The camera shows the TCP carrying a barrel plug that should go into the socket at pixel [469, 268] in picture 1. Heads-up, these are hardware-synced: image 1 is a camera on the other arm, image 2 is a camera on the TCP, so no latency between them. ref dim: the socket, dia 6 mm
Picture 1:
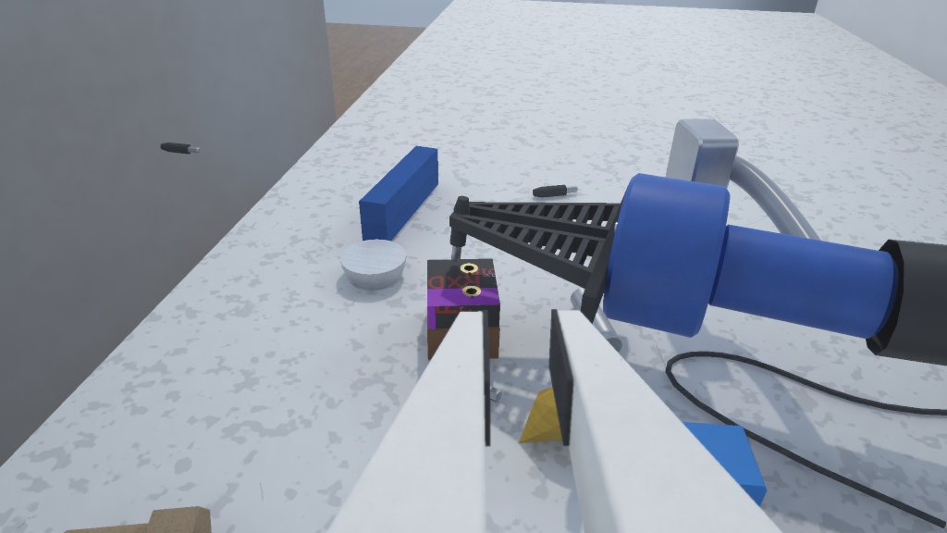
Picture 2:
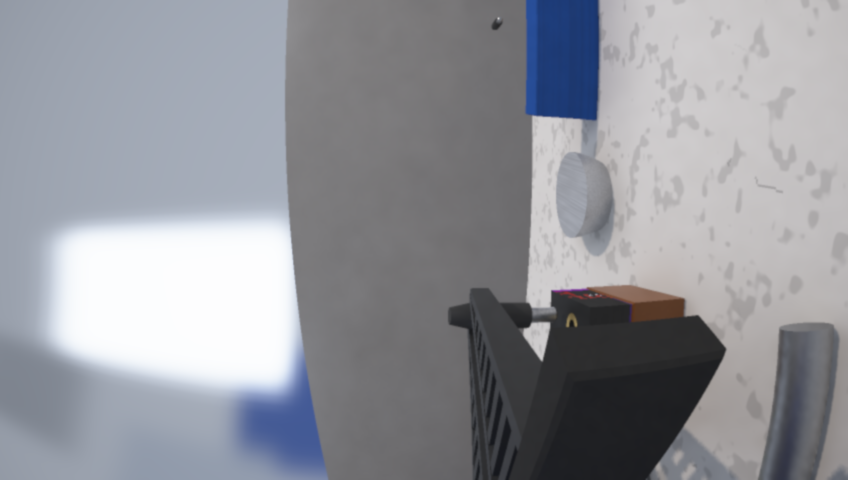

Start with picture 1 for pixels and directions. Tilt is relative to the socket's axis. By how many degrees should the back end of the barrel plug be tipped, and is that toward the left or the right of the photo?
6°, toward the left.
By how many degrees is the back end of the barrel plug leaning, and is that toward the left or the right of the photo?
6°, toward the right.
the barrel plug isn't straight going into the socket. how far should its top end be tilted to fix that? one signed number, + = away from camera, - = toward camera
-3°
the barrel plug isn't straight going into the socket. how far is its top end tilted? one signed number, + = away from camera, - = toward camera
+3°
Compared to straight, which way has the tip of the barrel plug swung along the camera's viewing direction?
Toward the camera
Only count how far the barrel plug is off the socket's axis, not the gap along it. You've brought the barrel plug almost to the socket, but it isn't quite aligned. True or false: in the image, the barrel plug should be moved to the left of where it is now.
False
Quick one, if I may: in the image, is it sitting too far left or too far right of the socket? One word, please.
left
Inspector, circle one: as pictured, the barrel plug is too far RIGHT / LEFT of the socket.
Left
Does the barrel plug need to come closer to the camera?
Yes.
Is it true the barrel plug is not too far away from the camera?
No
